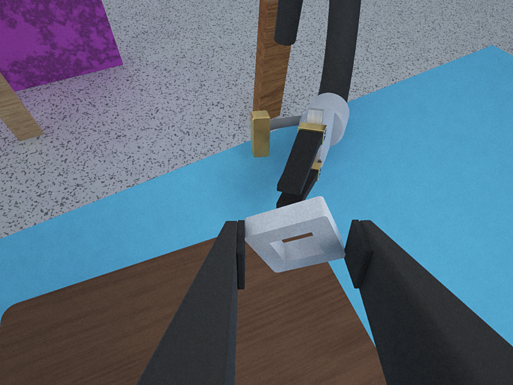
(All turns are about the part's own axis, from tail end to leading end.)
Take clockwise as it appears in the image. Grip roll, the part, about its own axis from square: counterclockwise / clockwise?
Counterclockwise
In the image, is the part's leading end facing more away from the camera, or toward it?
Away
